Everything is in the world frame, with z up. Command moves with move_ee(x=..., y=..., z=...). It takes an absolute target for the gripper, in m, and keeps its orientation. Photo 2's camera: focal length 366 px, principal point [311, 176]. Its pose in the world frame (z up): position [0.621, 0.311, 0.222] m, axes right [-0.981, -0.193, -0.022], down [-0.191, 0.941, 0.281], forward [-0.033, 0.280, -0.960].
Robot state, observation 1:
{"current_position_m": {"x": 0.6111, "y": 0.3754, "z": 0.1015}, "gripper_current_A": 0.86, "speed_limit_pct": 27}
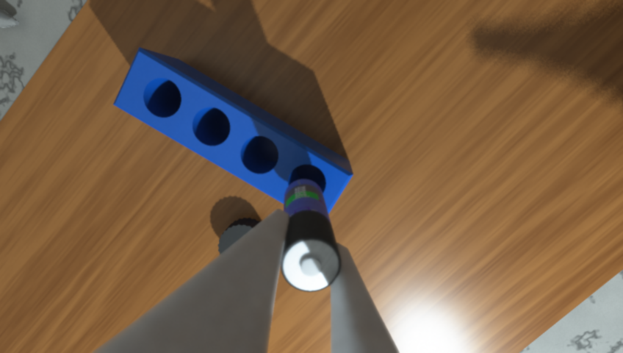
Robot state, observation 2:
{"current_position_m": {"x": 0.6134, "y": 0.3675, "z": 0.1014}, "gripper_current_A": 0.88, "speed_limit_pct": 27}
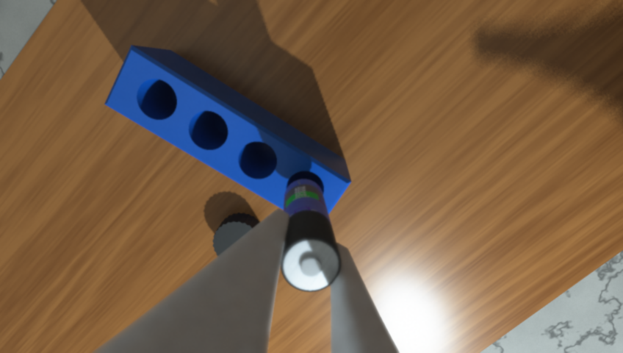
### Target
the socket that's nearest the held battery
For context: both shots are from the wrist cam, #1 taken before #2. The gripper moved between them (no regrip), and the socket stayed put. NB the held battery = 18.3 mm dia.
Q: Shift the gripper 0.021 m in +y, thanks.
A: move_ee(x=0.6134, y=0.3885, z=0.1014)
